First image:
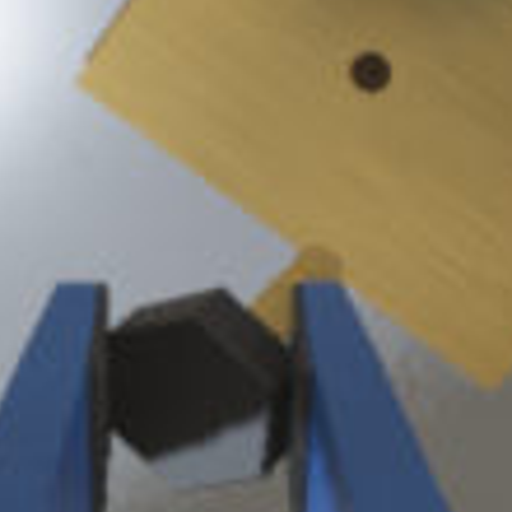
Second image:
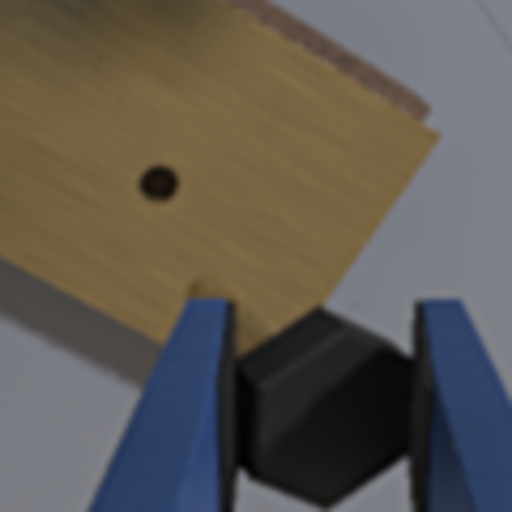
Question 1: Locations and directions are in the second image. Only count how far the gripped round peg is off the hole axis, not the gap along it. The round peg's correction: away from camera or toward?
Away from the camera.

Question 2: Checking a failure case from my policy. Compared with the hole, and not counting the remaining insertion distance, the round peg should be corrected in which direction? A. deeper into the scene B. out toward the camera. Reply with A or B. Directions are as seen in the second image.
A

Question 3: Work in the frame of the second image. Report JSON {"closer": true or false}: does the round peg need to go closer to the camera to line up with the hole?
{"closer": false}

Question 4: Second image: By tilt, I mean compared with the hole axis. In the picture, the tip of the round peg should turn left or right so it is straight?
right
